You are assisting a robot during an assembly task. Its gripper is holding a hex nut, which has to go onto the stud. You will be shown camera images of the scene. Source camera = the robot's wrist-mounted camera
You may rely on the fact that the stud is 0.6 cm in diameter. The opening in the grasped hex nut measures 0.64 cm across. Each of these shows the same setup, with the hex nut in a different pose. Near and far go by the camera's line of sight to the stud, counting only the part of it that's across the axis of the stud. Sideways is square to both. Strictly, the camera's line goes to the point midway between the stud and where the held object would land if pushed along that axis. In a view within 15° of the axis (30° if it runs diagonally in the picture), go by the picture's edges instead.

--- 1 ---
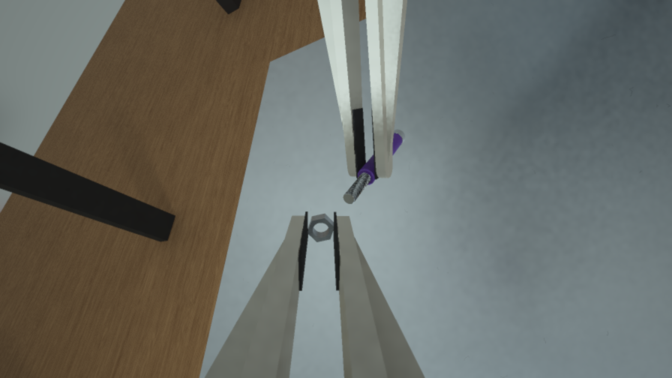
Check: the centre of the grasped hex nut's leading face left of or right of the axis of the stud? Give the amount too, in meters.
Left, 0.0023 m
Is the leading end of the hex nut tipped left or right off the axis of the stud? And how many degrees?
Left, 15 degrees
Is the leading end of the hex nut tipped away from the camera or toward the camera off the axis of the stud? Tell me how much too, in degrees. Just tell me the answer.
Away, 27 degrees
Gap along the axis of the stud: 0.0227 m

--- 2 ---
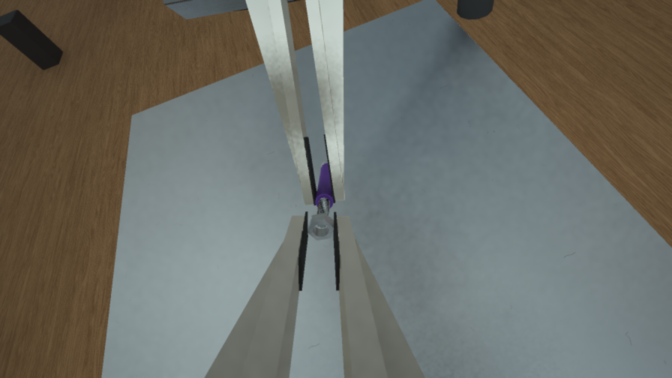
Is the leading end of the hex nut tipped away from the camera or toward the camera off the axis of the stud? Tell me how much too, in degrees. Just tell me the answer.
Toward, 9 degrees
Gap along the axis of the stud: 0.0115 m

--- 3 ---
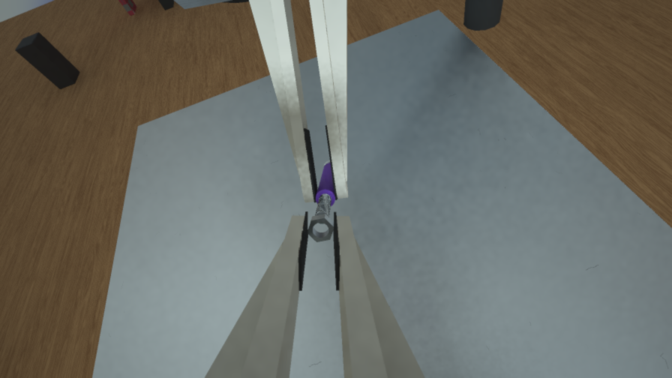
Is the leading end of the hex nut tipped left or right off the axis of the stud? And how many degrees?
0 degrees
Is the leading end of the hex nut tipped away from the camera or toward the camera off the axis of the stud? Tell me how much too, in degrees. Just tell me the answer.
Away, 3 degrees
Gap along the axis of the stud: 0.0004 m

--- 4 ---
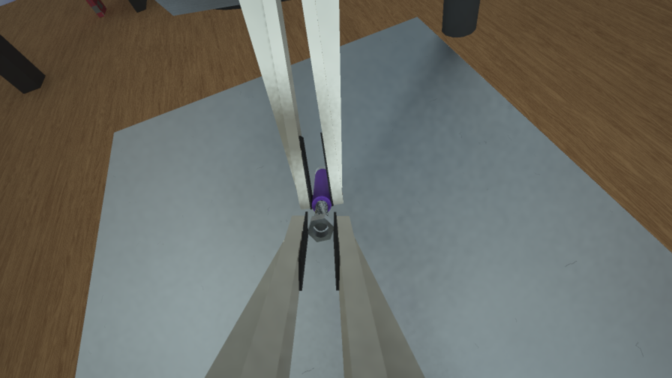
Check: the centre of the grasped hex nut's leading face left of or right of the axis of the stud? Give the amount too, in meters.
0.0000 m
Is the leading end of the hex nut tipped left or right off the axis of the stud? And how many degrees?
0 degrees
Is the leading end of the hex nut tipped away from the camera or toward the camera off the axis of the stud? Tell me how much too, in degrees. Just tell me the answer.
0 degrees
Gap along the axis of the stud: 0.0001 m

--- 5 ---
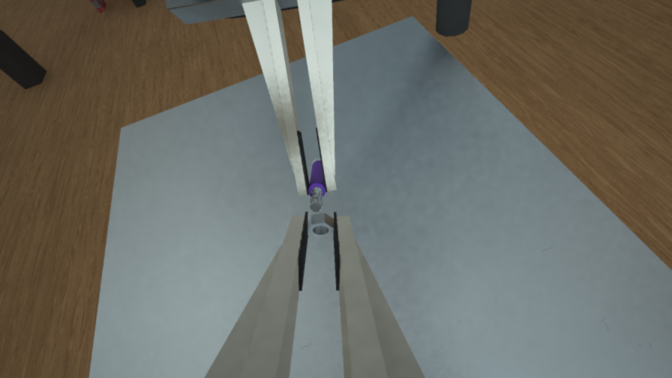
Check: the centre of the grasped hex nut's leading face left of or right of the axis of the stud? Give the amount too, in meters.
Right, 0.0026 m
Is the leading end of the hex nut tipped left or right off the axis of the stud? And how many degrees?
Left, 2 degrees
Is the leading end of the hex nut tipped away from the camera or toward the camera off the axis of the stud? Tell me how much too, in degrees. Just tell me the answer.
Toward, 30 degrees
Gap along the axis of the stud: 0.0237 m

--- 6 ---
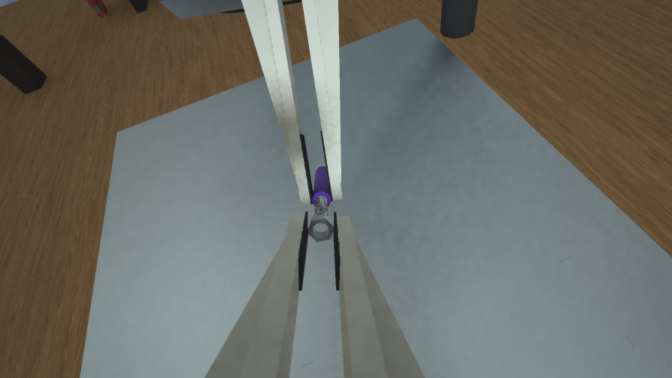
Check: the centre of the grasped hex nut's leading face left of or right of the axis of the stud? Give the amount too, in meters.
Right, 0.0001 m
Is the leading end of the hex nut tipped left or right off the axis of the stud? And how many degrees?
0 degrees
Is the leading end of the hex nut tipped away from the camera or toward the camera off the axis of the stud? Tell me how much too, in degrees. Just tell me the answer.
0 degrees
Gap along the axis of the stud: 0.0074 m

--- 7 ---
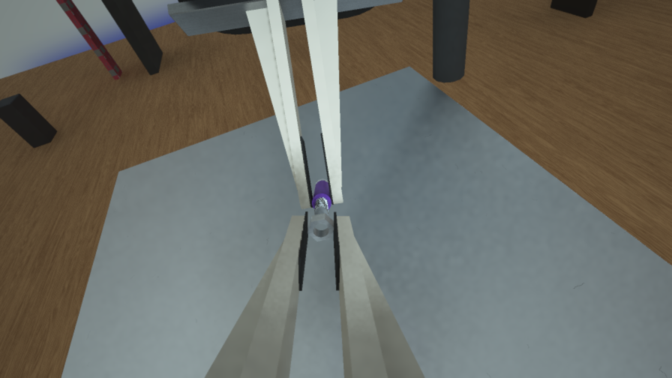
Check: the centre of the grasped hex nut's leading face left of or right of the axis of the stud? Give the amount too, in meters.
0.0000 m
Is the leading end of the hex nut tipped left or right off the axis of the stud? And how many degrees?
Right, 1 degree
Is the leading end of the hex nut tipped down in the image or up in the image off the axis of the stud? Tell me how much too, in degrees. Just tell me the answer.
Up, 17 degrees
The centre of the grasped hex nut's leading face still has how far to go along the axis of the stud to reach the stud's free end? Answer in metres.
Unclear from nearly end-on: about 0.0000 to 0.0080 m. A side view would settle it.

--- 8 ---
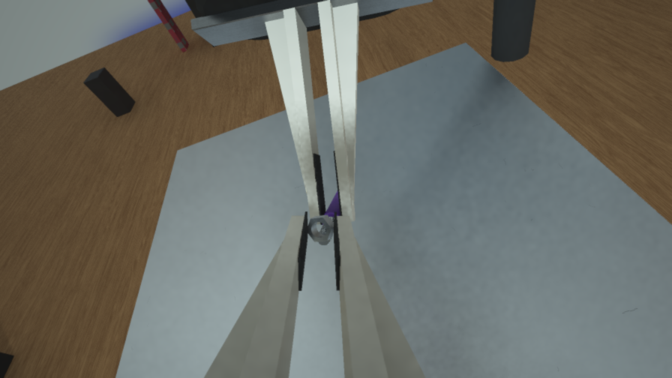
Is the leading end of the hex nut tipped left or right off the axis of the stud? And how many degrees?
Right, 13 degrees
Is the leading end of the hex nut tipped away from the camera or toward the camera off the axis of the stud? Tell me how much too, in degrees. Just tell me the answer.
0 degrees
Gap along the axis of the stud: 0.0015 m
